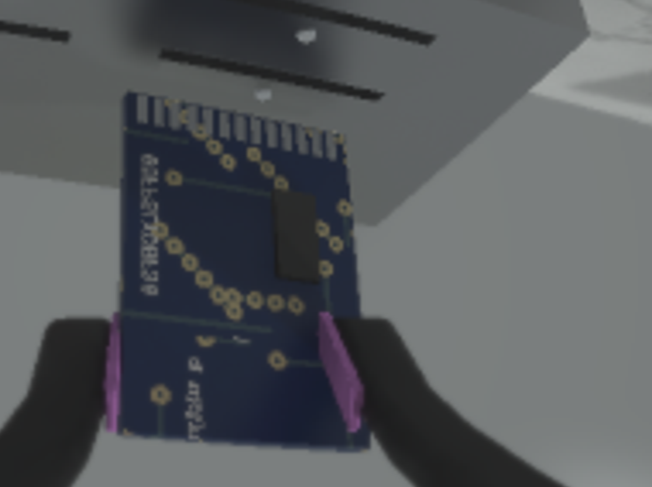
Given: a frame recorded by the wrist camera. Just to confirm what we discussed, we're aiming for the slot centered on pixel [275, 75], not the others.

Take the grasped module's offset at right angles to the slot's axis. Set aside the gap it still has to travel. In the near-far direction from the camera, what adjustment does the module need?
Move it nearer the camera.
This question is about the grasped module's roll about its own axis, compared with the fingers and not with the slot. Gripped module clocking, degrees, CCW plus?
-19°
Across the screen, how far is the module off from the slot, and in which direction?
5 mm to the left
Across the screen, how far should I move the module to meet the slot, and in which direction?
5 mm to the right
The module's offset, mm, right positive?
-5 mm
